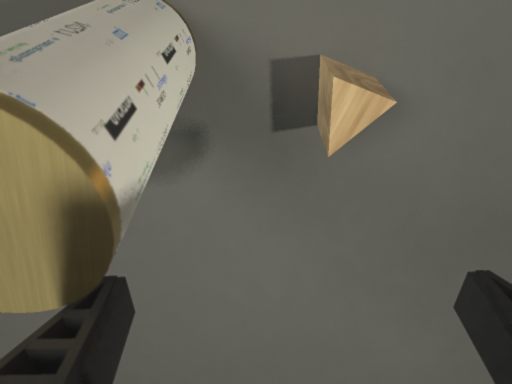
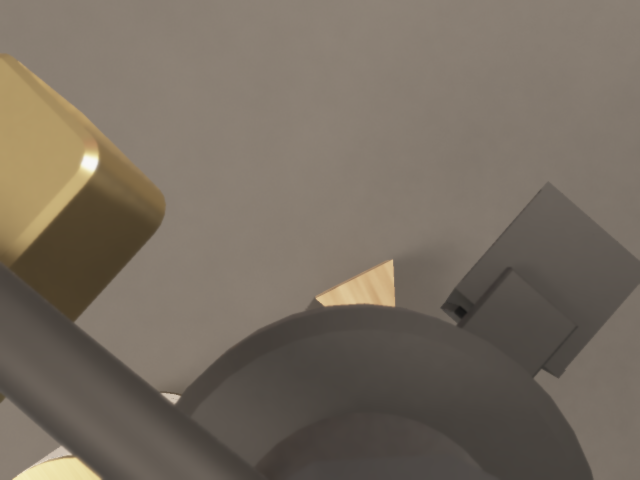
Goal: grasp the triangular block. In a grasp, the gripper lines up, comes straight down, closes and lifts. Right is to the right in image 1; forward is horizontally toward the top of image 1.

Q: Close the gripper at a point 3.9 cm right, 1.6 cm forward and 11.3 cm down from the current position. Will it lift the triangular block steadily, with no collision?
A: Yes.
